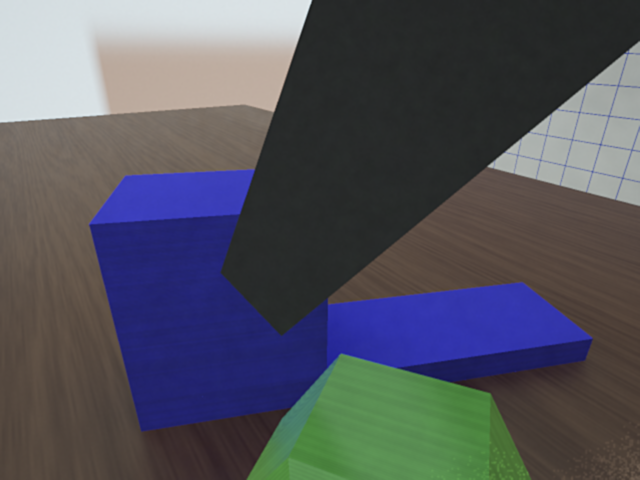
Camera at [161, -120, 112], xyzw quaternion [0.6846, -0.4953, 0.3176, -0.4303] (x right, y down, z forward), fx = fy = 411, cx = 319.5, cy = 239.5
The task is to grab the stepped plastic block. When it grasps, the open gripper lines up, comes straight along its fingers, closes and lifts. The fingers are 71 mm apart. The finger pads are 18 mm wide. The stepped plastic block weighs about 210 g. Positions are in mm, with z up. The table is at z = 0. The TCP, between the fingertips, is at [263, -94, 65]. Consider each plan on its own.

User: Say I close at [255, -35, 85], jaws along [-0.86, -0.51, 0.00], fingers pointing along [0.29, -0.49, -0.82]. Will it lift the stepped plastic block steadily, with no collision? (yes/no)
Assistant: no

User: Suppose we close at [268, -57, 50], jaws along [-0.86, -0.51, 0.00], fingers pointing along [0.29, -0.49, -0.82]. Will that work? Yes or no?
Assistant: Yes
